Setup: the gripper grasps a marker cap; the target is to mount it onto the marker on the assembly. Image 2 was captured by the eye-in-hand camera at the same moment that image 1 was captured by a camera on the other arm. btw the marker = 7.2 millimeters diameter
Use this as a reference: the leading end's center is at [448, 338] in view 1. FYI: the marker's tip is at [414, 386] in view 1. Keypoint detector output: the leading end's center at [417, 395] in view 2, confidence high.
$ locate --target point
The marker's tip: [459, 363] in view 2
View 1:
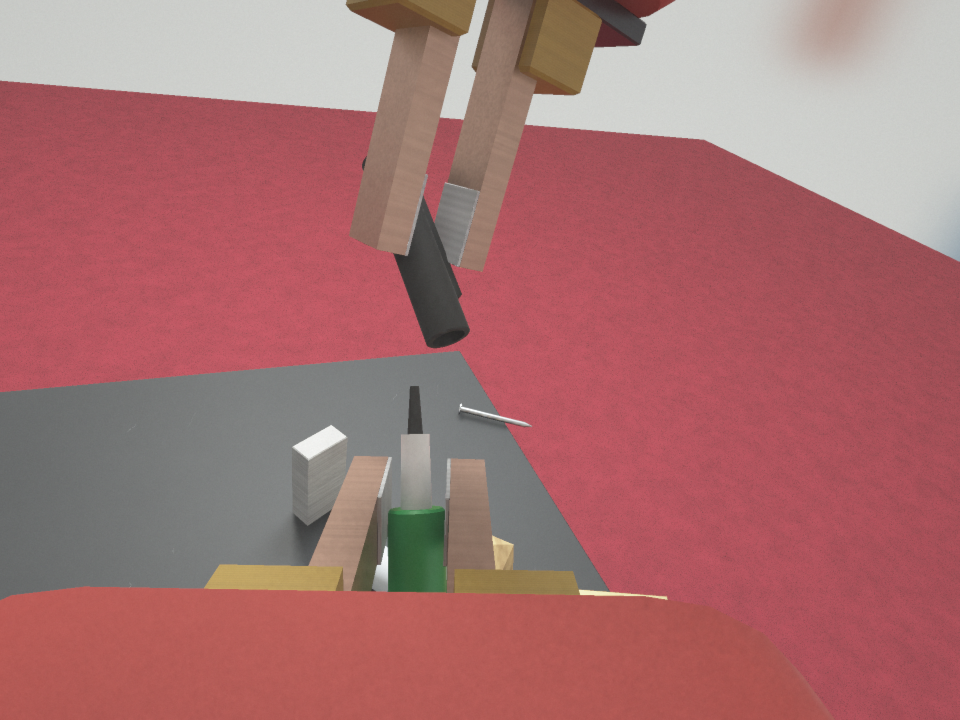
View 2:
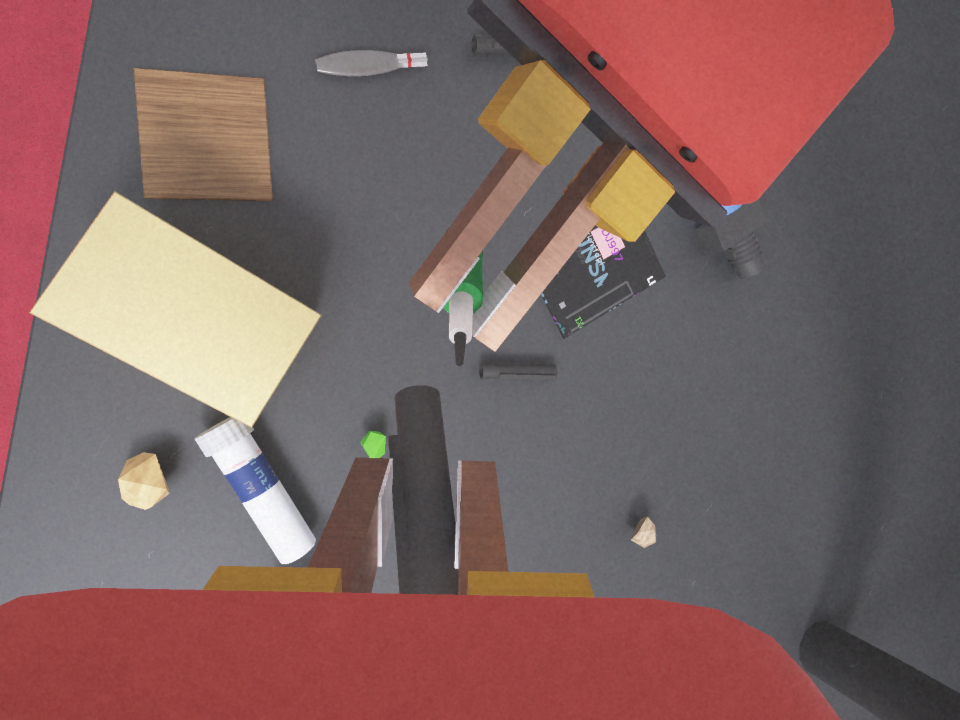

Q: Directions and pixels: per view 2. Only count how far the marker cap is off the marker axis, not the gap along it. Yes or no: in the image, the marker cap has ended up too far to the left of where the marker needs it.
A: Yes
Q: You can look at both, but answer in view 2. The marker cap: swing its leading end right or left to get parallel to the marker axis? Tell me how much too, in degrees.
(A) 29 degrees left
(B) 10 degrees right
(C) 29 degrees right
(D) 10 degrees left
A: B
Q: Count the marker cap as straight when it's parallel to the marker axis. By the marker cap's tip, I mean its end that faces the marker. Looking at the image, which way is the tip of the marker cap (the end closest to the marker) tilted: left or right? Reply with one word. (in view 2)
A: left
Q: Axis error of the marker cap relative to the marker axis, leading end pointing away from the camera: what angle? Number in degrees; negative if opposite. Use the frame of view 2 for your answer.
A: -18
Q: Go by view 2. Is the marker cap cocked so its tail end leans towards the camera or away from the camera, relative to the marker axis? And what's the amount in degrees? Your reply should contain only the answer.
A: Away, 18 degrees
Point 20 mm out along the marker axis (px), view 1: [413, 302]
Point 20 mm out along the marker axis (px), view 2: [457, 418]
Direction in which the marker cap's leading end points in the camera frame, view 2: [-0.14, -0.87, 0.47]
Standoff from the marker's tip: 12.3 mm
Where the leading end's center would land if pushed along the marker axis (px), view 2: [420, 362]
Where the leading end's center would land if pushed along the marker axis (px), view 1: [449, 388]
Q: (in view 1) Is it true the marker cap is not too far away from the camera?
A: No
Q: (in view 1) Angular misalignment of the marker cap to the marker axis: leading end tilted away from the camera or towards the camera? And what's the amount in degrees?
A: Towards, 10 degrees
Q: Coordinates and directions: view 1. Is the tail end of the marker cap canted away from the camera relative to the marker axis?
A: Yes
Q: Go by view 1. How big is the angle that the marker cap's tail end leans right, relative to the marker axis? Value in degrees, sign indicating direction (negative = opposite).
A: -18
